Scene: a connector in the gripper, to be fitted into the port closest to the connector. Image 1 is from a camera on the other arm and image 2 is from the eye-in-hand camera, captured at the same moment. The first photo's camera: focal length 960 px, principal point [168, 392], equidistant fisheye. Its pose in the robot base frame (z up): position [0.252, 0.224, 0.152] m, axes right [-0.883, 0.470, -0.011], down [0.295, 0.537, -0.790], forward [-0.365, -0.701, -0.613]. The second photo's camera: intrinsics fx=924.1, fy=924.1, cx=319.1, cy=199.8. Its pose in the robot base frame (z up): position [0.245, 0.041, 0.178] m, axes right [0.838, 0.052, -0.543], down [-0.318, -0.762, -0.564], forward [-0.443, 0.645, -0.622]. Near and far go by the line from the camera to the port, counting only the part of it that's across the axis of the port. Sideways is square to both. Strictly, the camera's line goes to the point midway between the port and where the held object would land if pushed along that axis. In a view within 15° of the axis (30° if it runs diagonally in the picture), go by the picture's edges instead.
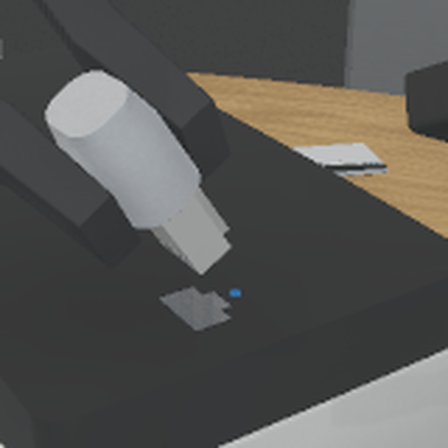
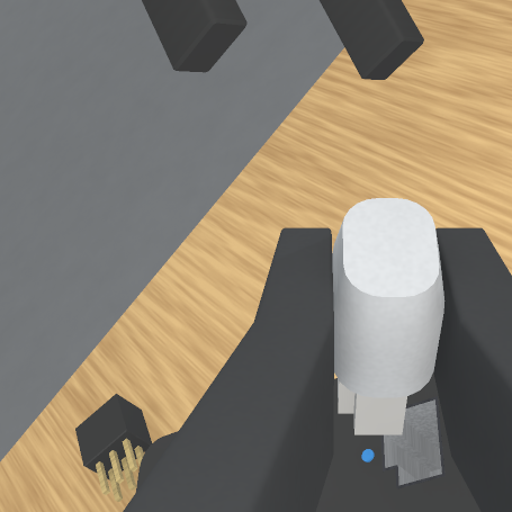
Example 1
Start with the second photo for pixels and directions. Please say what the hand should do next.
Swing the connector's rear end 24.4 degrees down in the image and 22.7 degrees farther from the camera, pivoting on its leading end. Move the connector 0.9 mm down in the image and 0.7 mm closer to the camera. Then slide it straight in.
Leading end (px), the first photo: [197, 246]
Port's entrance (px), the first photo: [194, 308]
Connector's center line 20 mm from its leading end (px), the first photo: [136, 168]
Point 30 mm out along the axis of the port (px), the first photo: [195, 146]
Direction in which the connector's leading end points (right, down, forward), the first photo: [0.47, 0.49, 0.74]
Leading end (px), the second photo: [376, 398]
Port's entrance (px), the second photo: [417, 441]
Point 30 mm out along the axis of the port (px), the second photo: [307, 349]
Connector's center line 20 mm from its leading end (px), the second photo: [383, 317]
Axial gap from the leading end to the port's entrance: 12.6 mm
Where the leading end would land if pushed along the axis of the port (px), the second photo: [418, 434]
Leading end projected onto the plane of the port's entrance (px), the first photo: [196, 311]
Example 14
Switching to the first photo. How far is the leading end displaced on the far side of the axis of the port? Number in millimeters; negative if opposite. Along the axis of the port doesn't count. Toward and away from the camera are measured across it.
-1.1
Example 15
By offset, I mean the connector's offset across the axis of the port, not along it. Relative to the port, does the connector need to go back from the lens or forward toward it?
Back from the lens, 1.1 mm.
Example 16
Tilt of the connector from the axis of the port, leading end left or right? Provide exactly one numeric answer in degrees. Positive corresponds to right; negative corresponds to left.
27.1
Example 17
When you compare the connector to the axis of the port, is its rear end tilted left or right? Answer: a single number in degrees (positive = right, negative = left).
-27.1
